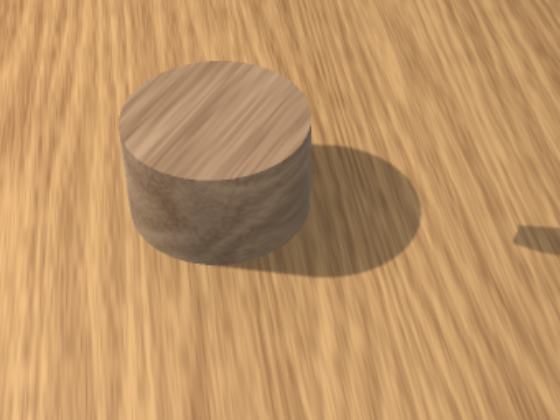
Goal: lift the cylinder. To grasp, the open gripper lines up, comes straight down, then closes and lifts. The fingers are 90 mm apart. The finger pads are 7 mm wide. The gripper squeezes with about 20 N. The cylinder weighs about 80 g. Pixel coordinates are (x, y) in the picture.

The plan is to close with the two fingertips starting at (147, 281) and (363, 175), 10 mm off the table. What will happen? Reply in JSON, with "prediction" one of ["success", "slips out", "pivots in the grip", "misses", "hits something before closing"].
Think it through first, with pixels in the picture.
Way in: clear.
The fingers overlap it by 29 mm from their tips.
They meet a corner or a slope.
That's too steep for friction to hold.
Answer: {"prediction": "slips out"}
